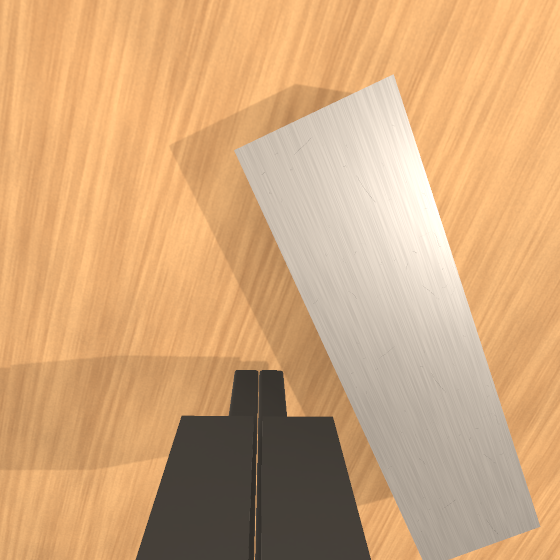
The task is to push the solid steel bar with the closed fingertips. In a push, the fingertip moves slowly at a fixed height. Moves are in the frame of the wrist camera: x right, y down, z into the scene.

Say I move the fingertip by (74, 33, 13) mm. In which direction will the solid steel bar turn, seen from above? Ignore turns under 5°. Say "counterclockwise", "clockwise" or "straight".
counterclockwise

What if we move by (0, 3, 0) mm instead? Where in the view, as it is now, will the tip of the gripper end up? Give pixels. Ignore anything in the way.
(258, 402)

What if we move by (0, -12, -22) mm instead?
(254, 373)

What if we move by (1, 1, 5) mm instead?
(262, 392)

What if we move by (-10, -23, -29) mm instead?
(212, 336)
